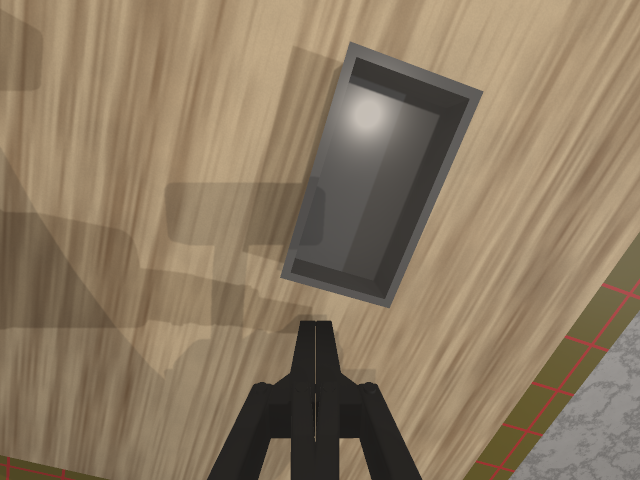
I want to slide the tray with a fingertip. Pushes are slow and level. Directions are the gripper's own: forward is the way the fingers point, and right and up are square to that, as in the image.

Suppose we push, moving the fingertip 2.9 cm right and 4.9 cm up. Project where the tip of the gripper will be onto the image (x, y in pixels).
[374, 252]

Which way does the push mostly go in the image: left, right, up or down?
up

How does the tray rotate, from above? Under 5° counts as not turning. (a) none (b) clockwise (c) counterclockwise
c

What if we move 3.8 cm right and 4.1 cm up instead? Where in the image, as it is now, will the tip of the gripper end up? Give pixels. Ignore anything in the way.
[391, 266]

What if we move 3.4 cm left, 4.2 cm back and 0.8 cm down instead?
[231, 416]
